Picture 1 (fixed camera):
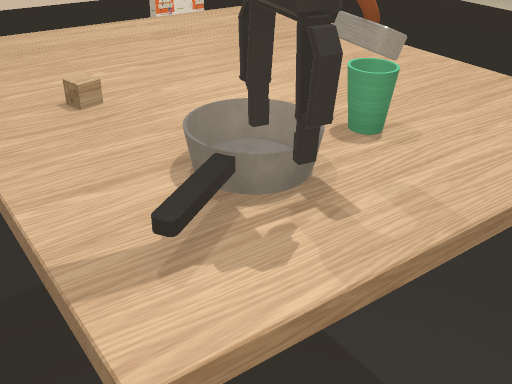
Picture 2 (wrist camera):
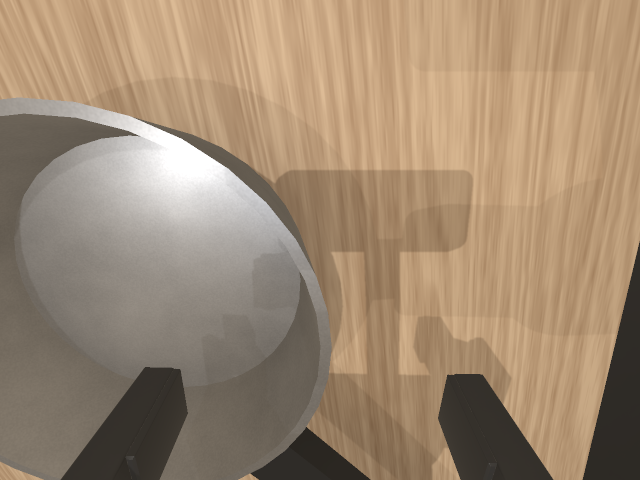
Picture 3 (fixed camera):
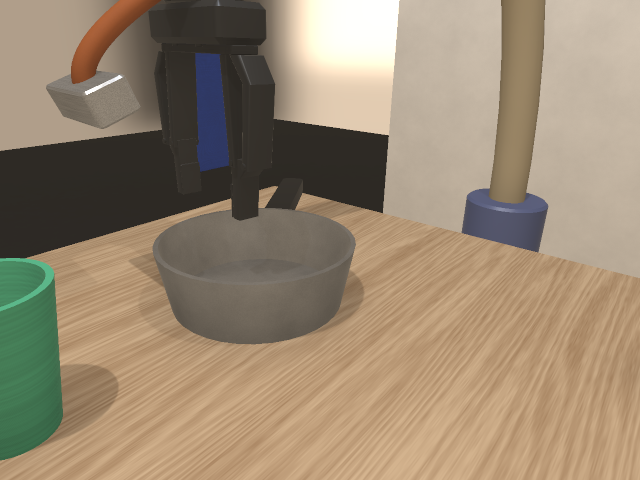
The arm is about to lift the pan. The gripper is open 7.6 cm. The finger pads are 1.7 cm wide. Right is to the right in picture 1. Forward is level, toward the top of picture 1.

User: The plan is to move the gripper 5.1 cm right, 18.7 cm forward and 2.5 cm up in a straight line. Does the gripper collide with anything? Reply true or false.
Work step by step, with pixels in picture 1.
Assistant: Path of the gripper's tip: (279, 141) to (317, 56)
Height above the table: 5.7 cm to 8.2 cm
Nothing is in the way.
Answer: false
